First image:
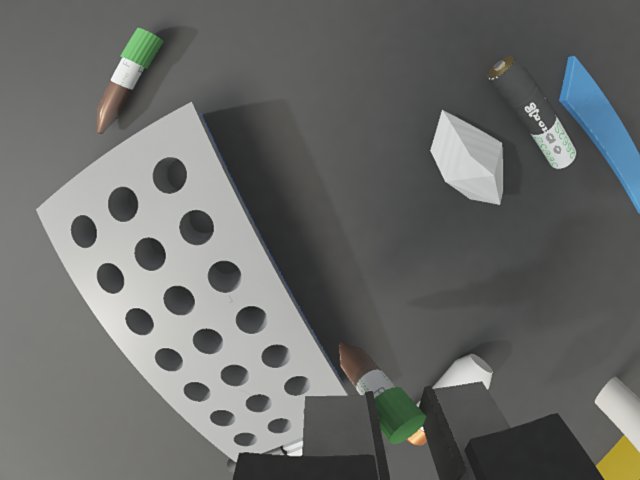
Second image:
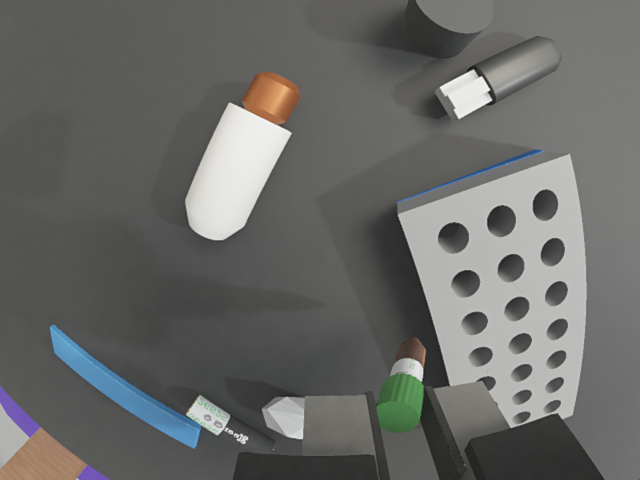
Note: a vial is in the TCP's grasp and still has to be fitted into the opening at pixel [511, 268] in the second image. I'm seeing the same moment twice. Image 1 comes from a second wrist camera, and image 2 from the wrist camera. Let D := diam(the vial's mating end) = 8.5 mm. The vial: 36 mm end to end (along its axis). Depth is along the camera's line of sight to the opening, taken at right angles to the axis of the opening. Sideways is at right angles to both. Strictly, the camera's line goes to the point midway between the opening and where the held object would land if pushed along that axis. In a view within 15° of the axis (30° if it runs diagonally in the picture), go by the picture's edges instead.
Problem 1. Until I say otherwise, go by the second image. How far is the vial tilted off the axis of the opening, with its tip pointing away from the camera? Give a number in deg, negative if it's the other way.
+9
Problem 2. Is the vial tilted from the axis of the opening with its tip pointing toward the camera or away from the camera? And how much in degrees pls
9 degrees away
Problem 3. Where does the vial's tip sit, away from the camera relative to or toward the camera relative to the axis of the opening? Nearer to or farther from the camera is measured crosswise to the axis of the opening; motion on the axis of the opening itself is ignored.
Away
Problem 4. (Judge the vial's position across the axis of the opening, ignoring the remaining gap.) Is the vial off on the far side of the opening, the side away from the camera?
Yes
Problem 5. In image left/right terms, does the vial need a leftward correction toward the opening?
No
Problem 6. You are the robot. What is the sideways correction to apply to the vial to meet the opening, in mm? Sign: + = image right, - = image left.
+37.4 mm
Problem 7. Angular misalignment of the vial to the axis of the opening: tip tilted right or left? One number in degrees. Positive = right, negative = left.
+4
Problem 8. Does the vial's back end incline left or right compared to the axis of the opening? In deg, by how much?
4 degrees left
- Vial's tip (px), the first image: [342, 344]
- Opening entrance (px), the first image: [258, 403]
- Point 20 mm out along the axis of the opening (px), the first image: [265, 446]
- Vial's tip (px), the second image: [414, 339]
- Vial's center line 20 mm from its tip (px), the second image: [406, 376]
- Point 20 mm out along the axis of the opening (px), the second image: [535, 299]
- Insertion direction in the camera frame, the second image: [0.25, -0.32, 0.91]
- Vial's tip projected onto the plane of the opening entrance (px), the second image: [413, 331]
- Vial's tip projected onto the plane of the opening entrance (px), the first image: [337, 336]
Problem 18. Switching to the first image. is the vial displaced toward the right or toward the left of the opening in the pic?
toward the right
